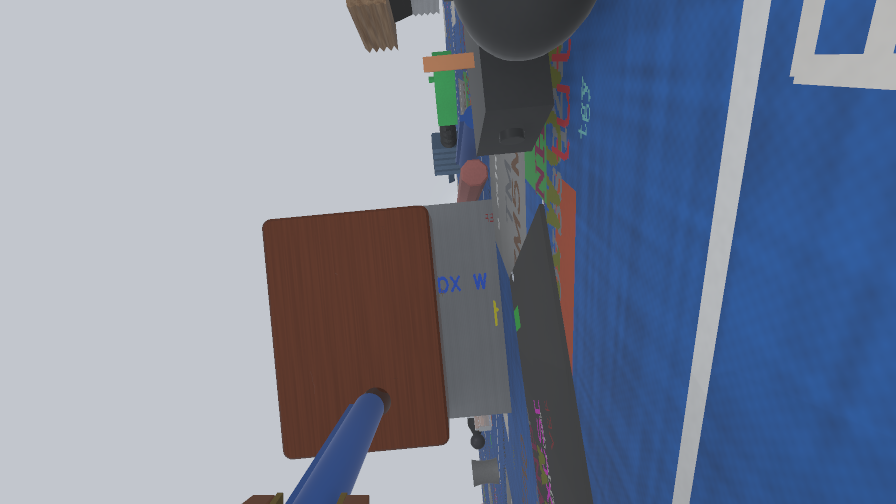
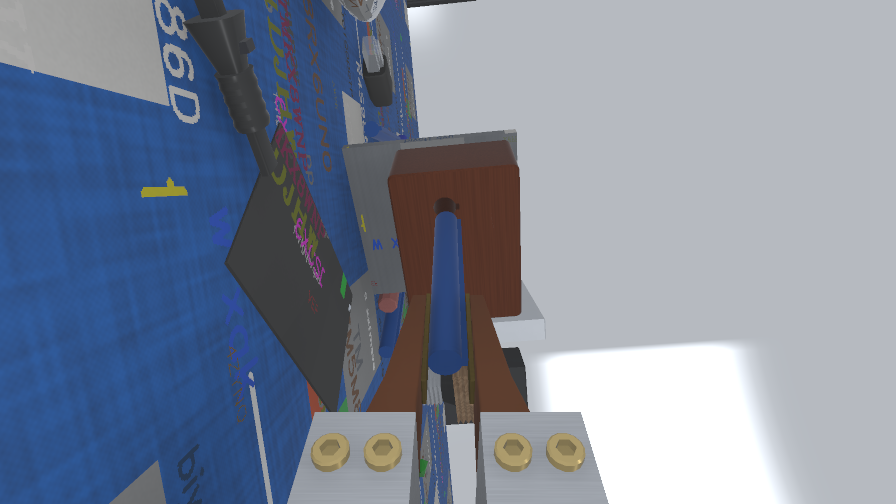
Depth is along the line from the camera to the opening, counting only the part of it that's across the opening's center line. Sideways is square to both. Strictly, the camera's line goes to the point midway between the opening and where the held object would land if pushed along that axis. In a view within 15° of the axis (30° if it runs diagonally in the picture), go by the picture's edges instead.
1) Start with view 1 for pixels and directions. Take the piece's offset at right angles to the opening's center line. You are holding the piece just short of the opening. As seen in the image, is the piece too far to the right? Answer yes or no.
No
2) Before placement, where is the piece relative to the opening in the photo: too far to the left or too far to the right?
It's too far to the left.
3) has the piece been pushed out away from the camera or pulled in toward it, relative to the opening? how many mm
pulled in toward the camera, 1.0 mm
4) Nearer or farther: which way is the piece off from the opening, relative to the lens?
Nearer
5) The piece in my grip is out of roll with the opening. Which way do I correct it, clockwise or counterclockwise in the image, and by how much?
Counterclockwise, by 5°.
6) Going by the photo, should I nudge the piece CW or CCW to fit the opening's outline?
Nudge it 5° CCW.
